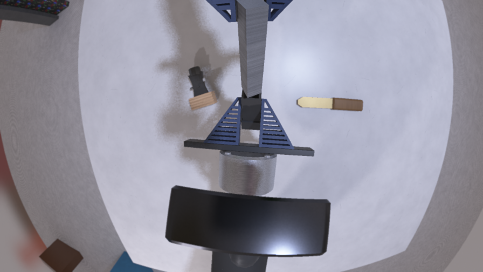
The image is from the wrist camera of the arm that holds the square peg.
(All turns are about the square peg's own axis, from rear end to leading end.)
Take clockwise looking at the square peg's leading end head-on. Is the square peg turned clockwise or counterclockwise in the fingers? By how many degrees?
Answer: clockwise, 21°

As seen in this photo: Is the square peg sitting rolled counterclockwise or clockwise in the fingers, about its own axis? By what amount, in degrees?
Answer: counterclockwise, 21°
